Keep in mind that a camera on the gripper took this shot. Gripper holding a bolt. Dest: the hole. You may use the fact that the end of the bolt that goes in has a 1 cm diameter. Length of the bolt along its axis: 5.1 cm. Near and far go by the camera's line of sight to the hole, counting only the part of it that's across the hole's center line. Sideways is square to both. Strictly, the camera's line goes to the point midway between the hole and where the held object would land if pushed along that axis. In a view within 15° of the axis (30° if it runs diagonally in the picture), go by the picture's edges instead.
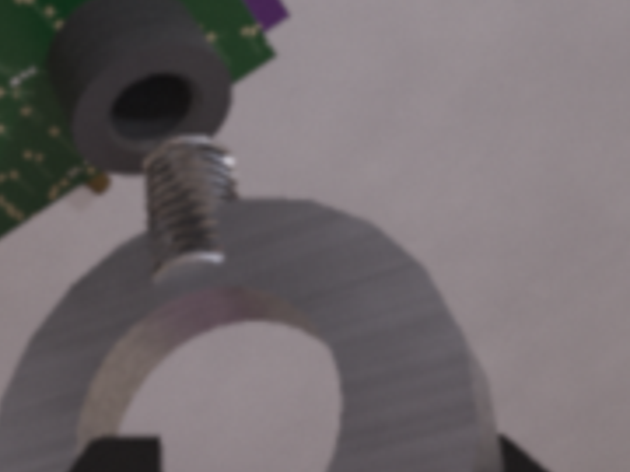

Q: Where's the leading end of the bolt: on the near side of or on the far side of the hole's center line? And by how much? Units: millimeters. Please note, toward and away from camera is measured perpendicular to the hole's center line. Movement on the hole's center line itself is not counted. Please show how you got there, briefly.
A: Tip at (189, 166), hole at (154, 113)
Gap along the axis ≈ 11.1 mm
Pushed straight in, it lands at (154, 101)
Its miss has a component of 9.9 px to the near side
Scale that way ≈ 6.12 px/mm
Offset = 9.9 / 6.12 = 1.6 mm
Final answer: 1.6 mm to the near side

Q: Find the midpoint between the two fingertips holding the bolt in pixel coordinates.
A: (291, 445)

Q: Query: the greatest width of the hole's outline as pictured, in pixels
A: 87

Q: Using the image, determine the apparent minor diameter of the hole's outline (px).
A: 61

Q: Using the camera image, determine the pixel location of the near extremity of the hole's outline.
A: (138, 85)

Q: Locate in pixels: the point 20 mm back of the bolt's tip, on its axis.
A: (205, 326)

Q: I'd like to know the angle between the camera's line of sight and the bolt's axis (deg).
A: 46
